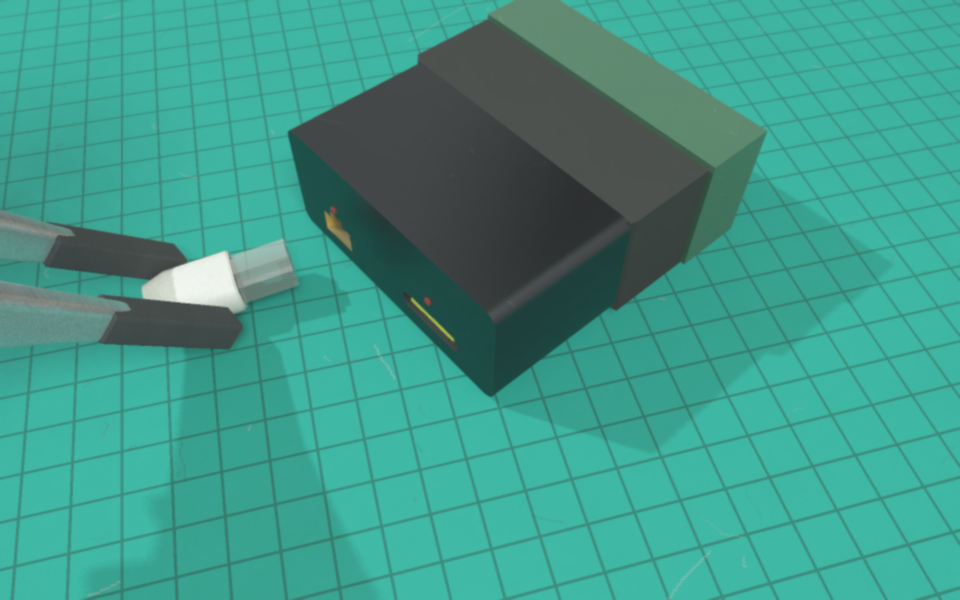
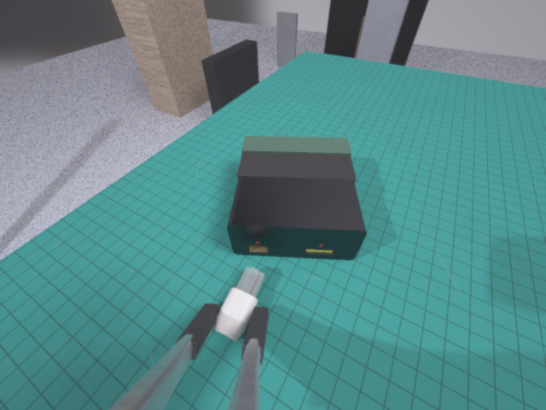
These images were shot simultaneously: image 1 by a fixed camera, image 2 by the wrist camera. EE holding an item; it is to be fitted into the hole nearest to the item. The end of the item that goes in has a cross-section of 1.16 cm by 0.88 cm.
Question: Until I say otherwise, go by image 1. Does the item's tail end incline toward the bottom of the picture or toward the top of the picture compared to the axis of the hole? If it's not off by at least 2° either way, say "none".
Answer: up

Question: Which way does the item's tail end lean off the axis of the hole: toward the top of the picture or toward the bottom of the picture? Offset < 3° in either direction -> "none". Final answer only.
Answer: up

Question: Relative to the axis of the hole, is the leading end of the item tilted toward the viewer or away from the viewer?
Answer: toward

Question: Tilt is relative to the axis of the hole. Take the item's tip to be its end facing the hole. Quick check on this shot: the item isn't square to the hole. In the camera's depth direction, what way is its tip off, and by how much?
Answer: Toward the camera, 17°

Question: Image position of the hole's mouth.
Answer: [338, 231]

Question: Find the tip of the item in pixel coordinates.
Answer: [291, 261]

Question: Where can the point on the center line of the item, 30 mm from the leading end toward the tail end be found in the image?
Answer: [182, 298]

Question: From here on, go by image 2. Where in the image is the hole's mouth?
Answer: [258, 249]

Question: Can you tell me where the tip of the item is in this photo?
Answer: [256, 271]

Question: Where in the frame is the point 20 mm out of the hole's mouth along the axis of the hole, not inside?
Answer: [255, 277]

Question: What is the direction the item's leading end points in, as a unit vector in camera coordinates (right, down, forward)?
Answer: [0.40, -0.74, 0.53]

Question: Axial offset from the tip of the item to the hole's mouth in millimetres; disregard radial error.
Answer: 15.4 mm

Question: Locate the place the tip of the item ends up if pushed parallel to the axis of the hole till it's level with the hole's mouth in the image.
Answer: [258, 250]

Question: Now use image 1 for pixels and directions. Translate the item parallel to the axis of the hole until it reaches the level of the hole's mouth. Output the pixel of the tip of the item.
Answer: [338, 233]
